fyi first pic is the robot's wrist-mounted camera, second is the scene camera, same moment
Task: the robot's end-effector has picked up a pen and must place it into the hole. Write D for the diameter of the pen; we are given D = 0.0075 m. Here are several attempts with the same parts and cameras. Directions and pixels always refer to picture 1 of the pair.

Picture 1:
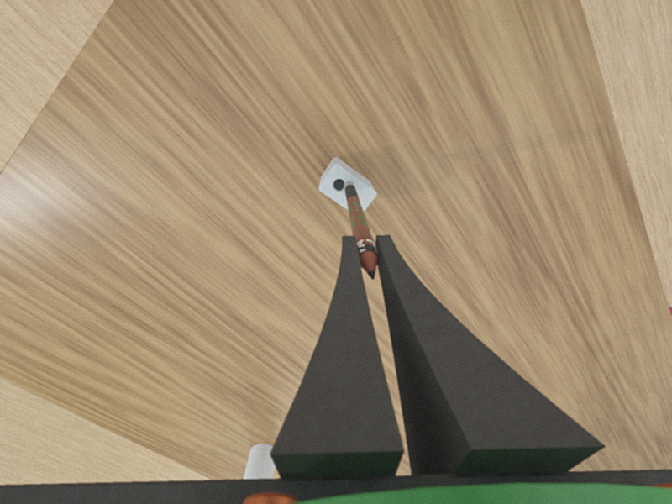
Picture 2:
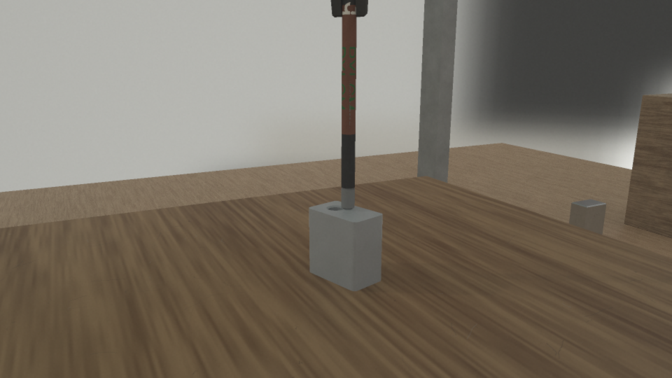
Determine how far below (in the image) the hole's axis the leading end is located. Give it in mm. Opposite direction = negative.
0.7

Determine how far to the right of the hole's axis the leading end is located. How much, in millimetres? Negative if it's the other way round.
7.1
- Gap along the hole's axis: 0.4 mm

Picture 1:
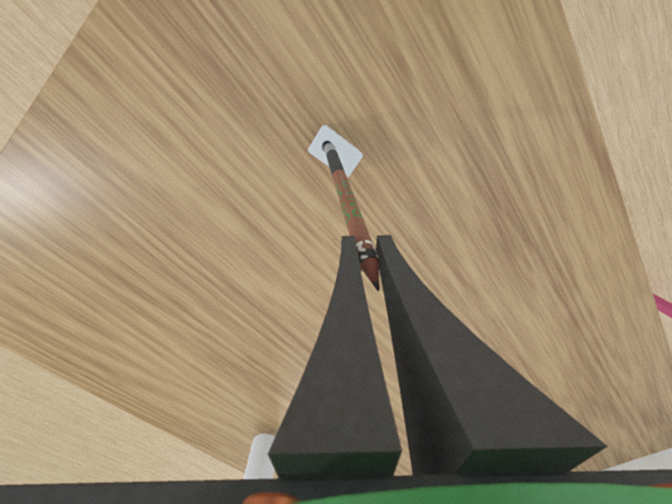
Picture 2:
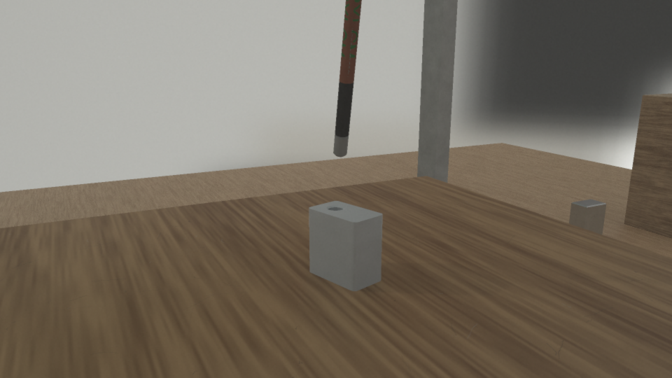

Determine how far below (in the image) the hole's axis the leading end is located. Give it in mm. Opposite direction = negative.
-1.3

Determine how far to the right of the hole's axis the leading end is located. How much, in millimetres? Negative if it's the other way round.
2.2
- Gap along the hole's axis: 30.0 mm
